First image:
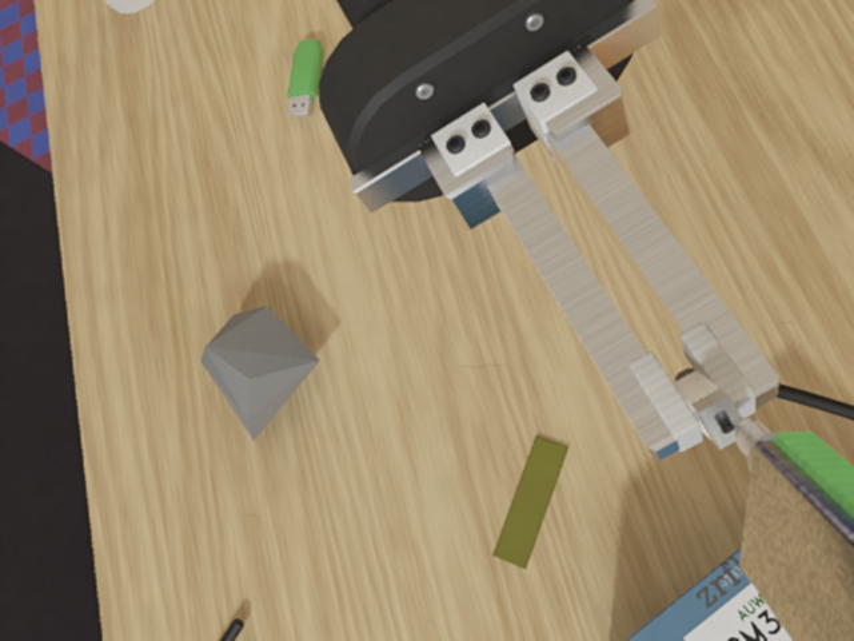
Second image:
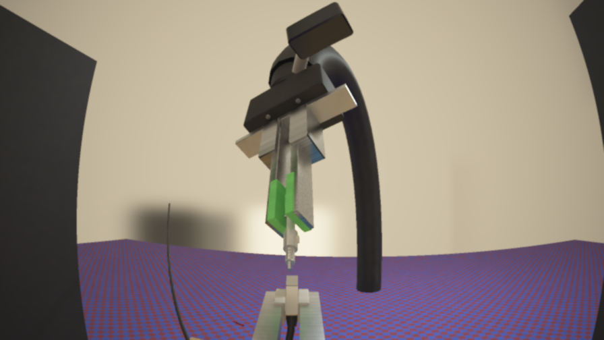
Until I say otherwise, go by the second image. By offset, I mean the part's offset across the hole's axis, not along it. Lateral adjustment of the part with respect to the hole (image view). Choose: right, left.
Right

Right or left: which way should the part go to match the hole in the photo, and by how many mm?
Right, 2 mm

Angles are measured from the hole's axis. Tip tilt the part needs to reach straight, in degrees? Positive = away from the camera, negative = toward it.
+9°

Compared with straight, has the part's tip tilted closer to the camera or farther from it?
Closer to the camera.

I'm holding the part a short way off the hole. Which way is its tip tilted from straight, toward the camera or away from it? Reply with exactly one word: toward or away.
toward
